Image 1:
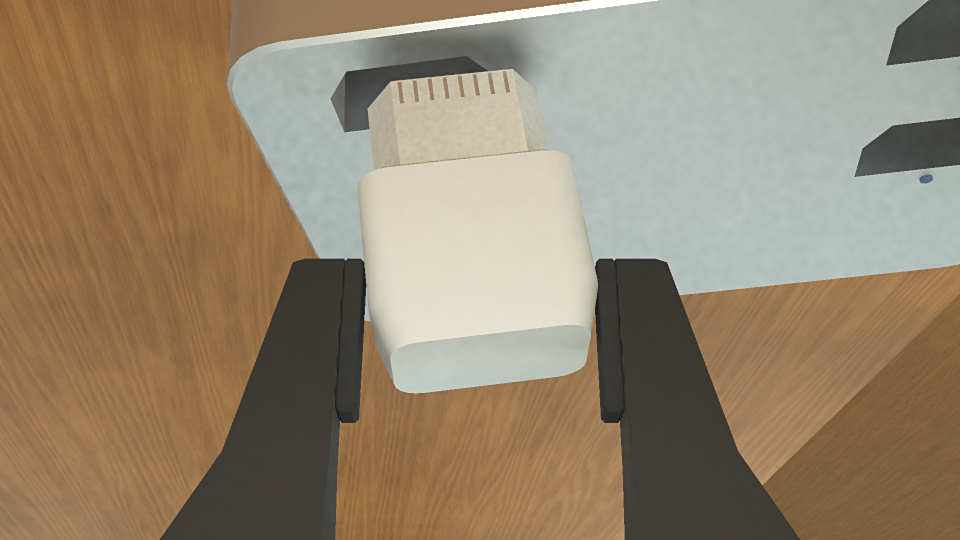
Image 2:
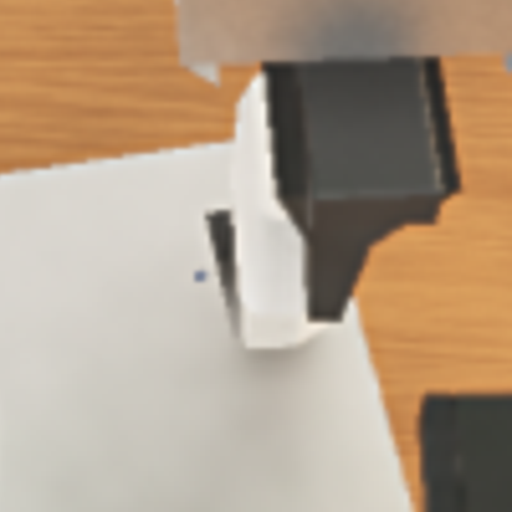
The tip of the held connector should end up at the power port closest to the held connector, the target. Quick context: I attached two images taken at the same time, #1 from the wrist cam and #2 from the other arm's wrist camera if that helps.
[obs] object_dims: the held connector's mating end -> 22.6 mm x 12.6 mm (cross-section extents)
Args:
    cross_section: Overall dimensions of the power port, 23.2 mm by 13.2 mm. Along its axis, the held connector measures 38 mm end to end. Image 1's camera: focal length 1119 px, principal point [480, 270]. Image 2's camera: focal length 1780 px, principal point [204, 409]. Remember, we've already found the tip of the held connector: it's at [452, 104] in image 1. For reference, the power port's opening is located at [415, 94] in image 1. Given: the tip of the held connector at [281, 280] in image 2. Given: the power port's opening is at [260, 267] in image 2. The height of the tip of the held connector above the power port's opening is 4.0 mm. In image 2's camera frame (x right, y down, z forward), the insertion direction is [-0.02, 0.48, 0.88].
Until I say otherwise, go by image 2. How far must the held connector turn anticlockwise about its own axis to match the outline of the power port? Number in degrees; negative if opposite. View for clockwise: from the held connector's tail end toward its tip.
+8
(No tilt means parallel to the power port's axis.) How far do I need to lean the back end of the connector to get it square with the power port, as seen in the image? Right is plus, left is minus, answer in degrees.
-2°
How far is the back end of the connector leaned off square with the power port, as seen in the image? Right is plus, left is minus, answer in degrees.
2°
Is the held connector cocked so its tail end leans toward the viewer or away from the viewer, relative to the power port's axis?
toward
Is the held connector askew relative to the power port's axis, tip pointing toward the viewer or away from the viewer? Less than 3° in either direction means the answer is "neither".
away
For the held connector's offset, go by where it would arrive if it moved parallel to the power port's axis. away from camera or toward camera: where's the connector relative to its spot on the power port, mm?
toward camera, 4.5 mm
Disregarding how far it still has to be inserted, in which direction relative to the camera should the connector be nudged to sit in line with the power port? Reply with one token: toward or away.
away
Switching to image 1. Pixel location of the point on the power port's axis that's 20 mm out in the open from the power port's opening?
[418, 218]
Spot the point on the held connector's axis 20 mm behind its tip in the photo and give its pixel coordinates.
[471, 230]
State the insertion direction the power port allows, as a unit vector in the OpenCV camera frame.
[-0.05, -0.87, 0.48]
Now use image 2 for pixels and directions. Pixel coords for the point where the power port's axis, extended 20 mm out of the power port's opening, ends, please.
[267, 191]
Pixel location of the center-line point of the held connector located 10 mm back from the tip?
[287, 247]
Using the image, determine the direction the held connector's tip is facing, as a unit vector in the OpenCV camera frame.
[-0.05, 0.41, 0.91]
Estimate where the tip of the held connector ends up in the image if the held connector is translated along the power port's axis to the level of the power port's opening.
[280, 294]
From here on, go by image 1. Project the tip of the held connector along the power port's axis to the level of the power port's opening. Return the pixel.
[451, 80]
